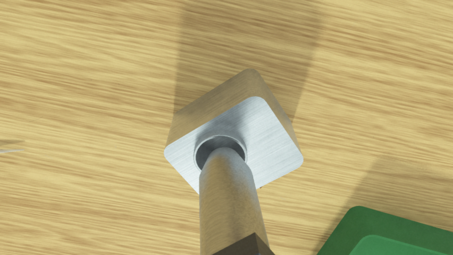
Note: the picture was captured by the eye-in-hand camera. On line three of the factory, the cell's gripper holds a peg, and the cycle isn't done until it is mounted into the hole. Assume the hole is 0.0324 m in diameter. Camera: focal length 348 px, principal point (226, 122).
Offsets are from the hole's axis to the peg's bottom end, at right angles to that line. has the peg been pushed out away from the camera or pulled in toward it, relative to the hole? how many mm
pulled in toward the camera, 4.4 mm

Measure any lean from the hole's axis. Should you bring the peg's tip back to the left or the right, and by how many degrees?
The right, 4°

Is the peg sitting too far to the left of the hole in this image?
No

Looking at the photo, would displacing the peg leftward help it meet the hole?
Yes
